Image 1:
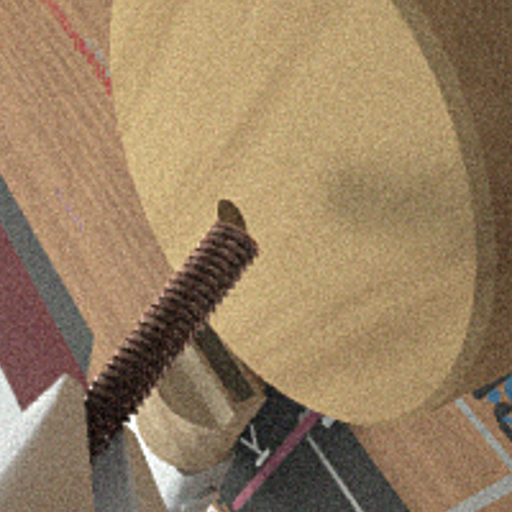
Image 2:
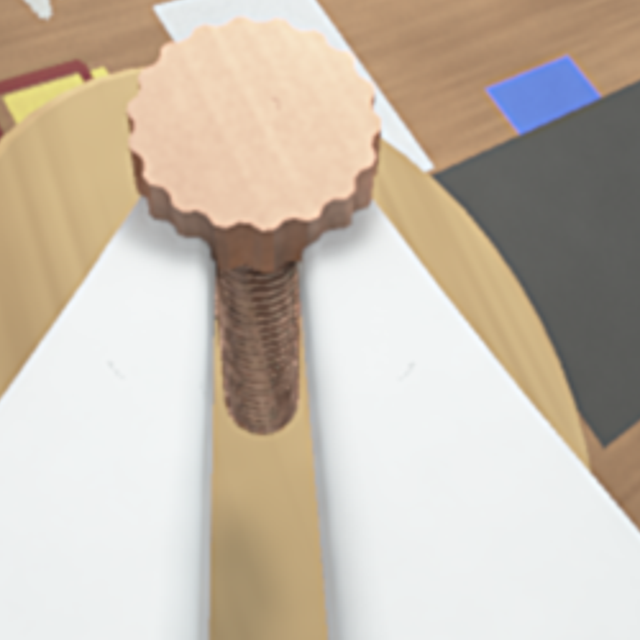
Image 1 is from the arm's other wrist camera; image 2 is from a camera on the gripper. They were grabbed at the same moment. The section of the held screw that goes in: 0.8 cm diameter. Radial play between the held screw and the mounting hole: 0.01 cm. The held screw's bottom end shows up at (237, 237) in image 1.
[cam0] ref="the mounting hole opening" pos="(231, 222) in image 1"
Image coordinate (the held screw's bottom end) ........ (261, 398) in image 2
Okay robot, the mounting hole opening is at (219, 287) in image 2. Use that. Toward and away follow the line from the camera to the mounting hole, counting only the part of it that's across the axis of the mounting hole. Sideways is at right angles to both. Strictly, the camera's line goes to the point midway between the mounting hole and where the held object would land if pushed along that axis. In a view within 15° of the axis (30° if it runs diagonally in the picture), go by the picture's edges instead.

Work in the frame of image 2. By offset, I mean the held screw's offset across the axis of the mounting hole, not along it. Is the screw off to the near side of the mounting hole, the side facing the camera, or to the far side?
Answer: near

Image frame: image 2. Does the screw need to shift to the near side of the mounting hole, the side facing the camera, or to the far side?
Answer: far

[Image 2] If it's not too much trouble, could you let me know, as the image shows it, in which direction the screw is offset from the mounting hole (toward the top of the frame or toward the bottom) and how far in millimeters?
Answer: Toward the bottom of the frame, 11.6 mm

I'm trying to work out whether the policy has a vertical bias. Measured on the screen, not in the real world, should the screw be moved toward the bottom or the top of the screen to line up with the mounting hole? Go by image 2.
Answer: Top

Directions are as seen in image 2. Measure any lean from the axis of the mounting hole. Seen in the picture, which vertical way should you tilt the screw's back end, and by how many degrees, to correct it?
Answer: Down, 19°

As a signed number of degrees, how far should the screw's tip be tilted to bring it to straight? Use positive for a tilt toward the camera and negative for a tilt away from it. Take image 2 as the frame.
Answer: +21°

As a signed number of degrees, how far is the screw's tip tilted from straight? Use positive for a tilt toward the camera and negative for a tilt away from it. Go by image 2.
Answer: -21°
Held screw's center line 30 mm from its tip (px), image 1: (109, 403)
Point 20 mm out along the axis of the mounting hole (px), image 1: (126, 264)
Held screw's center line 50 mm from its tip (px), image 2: (252, 122)
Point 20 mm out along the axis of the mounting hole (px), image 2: (300, 205)
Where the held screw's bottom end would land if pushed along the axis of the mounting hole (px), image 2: (222, 430)
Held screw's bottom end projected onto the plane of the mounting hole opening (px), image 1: (290, 215)

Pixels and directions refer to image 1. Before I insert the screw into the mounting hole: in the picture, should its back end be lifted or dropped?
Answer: Lifted

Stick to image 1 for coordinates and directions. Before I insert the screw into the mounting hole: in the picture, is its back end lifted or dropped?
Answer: Dropped

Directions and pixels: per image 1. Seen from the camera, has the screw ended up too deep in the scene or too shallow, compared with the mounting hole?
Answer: Too shallow

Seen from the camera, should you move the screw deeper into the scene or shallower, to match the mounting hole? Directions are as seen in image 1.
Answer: Deeper
